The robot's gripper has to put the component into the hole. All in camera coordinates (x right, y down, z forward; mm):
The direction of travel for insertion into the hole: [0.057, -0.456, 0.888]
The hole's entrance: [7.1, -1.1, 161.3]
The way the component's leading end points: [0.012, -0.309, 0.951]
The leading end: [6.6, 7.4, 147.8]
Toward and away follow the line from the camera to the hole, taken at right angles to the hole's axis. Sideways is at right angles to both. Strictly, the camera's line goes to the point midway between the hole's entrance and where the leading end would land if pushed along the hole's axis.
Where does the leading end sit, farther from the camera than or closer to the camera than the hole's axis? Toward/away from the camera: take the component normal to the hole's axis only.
Farther
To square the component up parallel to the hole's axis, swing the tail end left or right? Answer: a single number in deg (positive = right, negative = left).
-2
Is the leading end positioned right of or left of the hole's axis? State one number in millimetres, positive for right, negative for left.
0.4
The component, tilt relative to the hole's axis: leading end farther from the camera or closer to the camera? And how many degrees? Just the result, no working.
9 deg farther
